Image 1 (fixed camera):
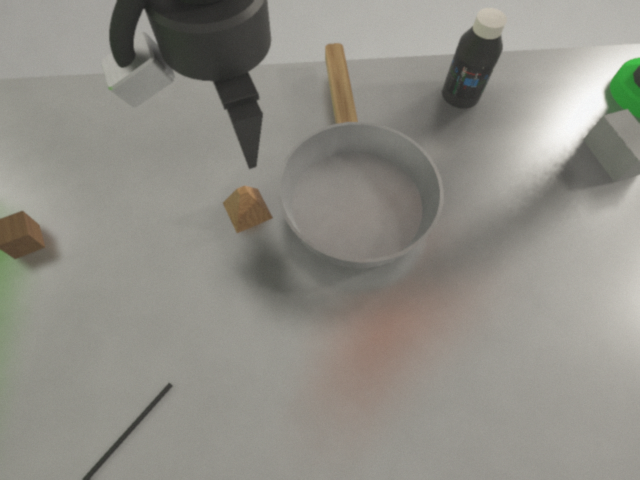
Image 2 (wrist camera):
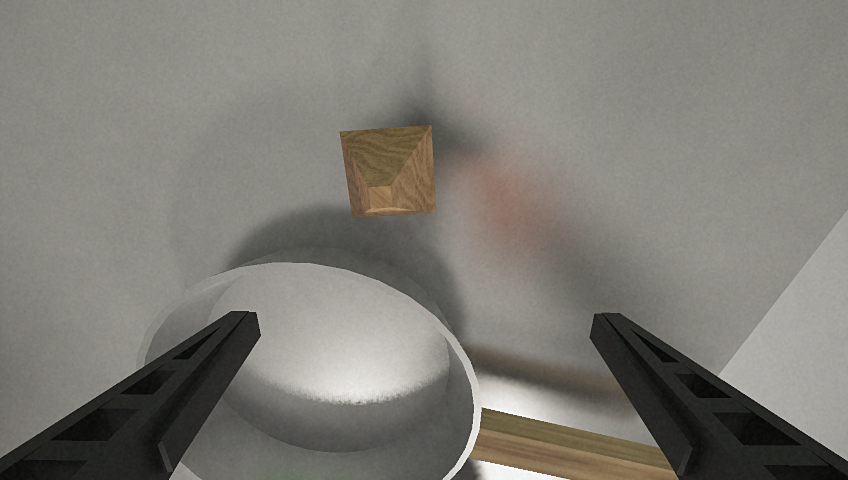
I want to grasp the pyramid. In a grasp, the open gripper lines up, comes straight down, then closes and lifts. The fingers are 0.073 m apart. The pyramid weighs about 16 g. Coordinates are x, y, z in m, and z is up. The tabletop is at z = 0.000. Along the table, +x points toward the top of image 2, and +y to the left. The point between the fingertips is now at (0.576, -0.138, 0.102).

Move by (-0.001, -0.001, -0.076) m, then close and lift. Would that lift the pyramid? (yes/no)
no

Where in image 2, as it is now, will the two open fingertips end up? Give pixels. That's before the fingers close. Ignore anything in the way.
(339, 215) and (518, 216)

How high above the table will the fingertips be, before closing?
0.026 m

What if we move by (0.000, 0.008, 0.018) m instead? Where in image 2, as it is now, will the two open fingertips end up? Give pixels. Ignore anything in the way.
(176, 381) and (588, 383)

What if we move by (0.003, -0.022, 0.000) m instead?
(359, 311) and (696, 313)

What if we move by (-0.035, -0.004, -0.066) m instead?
(346, 301) and (521, 302)

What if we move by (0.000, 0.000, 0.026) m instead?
(193, 419) and (657, 422)

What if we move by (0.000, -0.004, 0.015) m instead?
(248, 370) and (645, 373)

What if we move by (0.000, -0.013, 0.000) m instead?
(317, 323) and (649, 325)

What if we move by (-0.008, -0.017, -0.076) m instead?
(378, 231) and (554, 232)
